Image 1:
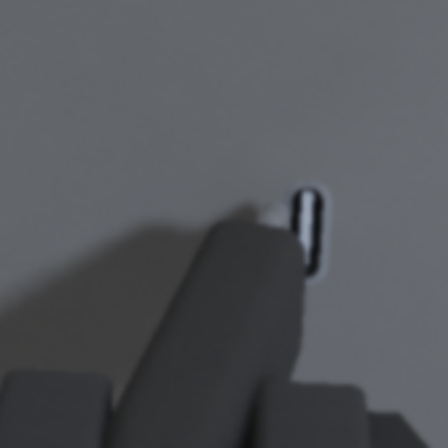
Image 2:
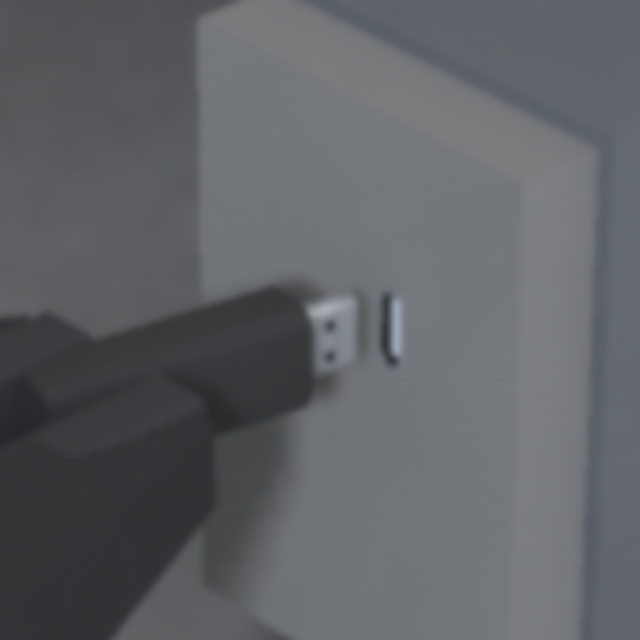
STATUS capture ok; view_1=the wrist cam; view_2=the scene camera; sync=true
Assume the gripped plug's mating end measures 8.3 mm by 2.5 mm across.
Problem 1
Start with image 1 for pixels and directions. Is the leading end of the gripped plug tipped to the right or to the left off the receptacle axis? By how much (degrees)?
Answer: 11 deg right

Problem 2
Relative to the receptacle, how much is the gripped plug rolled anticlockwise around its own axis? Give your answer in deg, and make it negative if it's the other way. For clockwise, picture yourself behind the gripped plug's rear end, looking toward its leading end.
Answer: 0

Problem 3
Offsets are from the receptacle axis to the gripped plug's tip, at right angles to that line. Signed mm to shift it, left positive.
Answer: -2.7 mm

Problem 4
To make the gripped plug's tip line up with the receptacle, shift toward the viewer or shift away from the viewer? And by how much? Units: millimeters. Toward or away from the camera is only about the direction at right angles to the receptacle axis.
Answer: 0.4 mm away

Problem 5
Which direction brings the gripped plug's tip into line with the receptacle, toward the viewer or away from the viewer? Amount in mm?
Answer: 0.4 mm away
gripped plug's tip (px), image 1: (273, 245)
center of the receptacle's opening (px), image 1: (305, 233)
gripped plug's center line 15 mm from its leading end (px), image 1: (230, 346)
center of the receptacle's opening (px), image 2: (390, 330)
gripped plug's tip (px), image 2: (351, 327)
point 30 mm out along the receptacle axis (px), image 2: (172, 434)
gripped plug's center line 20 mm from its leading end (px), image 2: (183, 379)
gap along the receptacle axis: 2.8 mm
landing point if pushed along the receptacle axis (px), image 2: (372, 317)
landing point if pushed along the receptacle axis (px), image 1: (274, 228)

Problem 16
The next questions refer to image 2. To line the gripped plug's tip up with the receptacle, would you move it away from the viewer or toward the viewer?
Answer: toward

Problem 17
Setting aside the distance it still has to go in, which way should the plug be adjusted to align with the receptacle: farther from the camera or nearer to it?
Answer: Nearer
